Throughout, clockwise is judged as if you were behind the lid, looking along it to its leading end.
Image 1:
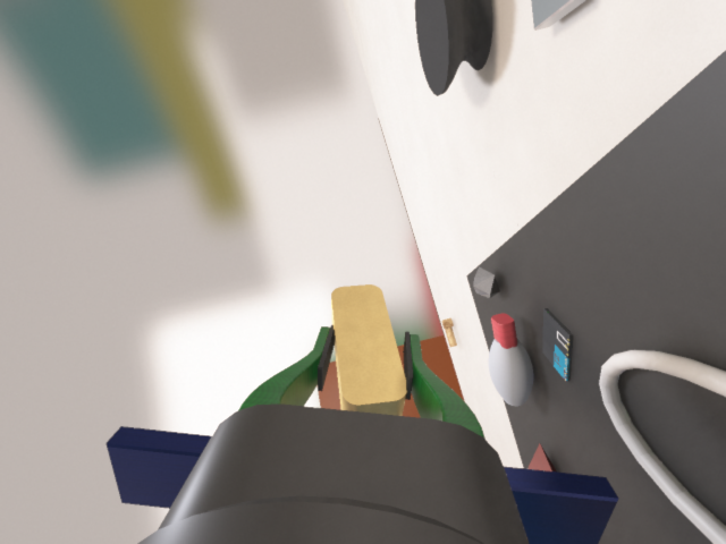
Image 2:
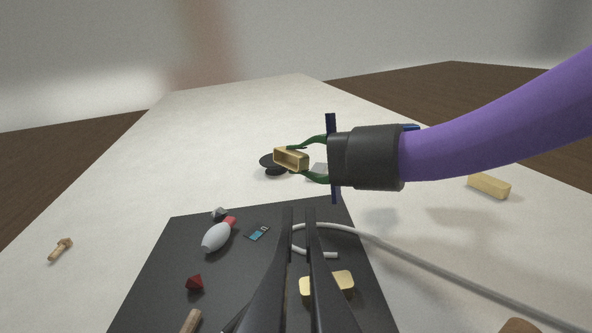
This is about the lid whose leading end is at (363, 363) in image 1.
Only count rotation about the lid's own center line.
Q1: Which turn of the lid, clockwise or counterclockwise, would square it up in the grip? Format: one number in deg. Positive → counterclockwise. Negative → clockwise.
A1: -13
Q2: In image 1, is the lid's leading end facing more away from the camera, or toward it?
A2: away
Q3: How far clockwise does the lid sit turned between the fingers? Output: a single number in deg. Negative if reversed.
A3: -13
